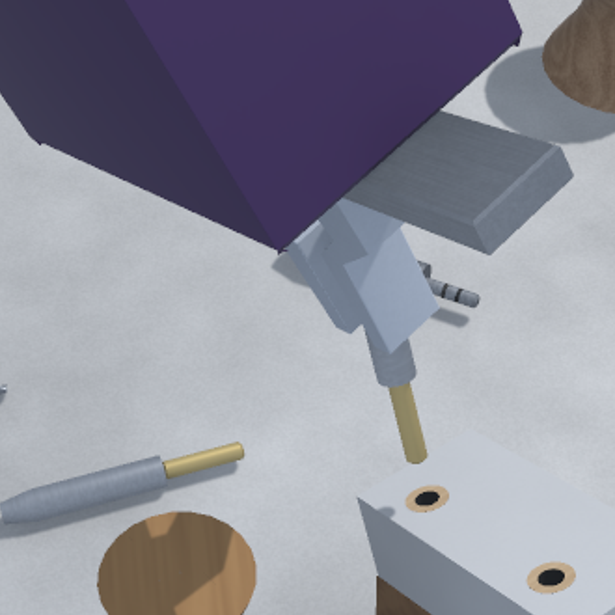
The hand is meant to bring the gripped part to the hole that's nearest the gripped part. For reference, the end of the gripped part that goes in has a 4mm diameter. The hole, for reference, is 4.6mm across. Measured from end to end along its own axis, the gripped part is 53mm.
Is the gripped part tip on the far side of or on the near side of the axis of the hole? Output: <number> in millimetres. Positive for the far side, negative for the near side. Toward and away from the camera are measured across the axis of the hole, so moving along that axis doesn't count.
0.0
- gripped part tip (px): (417, 459)
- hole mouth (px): (427, 498)
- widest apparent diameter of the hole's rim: 25 px
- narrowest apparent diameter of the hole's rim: 14 px
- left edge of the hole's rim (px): (414, 501)
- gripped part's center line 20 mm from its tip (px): (394, 366)
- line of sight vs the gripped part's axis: 56.6°
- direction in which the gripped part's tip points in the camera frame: [0.22, 0.85, 0.48]
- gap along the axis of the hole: 8.8 mm
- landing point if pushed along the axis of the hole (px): (427, 498)
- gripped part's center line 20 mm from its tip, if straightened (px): (394, 366)
